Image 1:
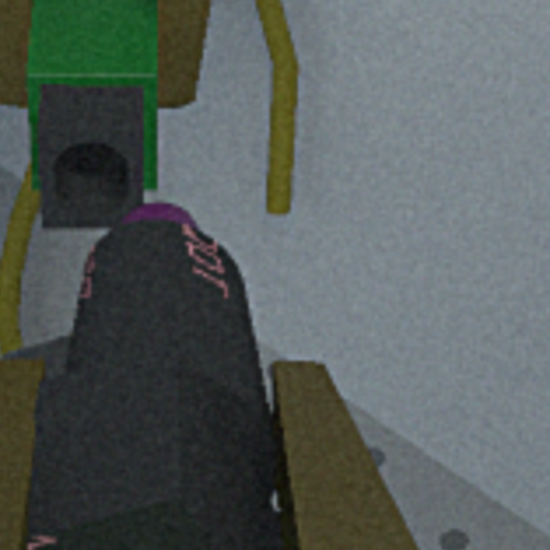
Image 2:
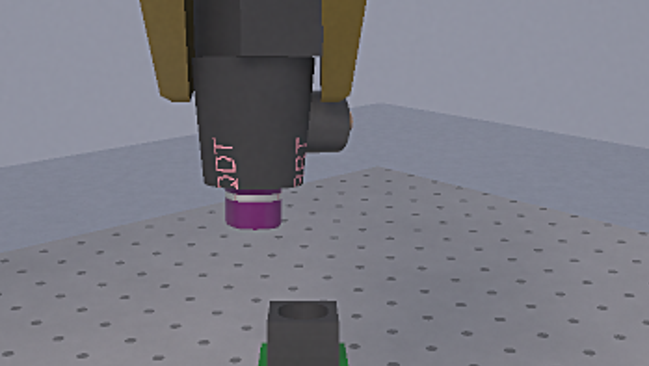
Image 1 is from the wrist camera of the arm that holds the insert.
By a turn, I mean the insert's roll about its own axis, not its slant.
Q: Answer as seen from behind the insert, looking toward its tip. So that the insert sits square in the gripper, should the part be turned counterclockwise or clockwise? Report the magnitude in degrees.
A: clockwise, 23°

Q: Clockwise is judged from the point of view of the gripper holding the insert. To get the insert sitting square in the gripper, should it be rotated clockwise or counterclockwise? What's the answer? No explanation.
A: clockwise

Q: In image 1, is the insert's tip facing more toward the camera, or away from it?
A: away

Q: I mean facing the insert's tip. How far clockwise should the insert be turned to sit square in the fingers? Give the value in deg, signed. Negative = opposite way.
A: -23
